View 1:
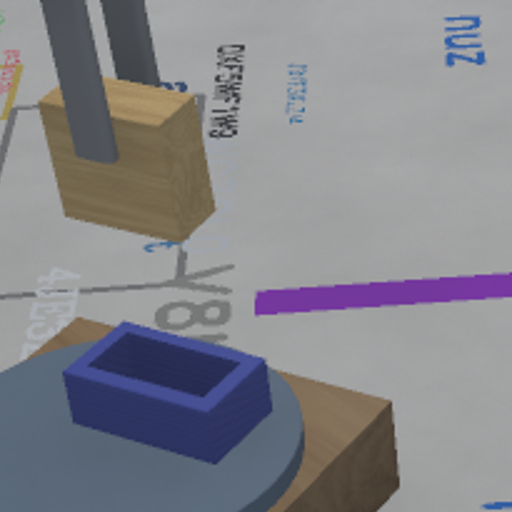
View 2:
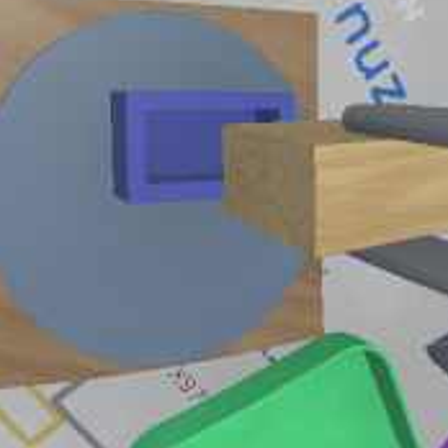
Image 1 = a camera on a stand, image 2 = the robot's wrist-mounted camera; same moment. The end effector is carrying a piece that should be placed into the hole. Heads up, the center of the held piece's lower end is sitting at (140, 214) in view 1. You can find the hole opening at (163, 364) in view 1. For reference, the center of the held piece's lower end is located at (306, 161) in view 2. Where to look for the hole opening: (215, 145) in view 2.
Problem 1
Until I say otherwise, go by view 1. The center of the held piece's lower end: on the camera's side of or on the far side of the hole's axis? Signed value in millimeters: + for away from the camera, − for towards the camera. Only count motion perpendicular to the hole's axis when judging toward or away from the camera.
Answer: -0.7
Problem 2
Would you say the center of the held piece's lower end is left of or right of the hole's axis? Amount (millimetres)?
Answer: 0.8 mm right
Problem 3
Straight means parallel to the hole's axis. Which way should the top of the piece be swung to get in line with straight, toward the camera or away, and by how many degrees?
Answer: Away from the camera, 2°
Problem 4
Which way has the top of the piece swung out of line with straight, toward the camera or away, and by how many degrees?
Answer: Toward the camera, 2°
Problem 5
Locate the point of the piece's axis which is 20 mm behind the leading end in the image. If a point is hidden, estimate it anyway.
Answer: (127, 155)
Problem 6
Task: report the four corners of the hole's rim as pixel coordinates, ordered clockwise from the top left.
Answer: (86, 365), (126, 332), (241, 362), (202, 398)
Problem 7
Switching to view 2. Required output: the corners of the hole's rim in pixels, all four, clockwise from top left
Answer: (144, 109), (279, 108), (280, 176), (146, 184)
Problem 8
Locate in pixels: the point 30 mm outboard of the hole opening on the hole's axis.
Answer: (259, 153)
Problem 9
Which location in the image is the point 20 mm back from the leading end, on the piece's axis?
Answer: (356, 174)
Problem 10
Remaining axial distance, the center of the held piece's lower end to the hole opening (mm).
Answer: 52.8 mm
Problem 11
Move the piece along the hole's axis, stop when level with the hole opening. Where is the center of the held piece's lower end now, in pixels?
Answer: (218, 145)
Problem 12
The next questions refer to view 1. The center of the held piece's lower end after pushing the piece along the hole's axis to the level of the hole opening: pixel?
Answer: (166, 365)
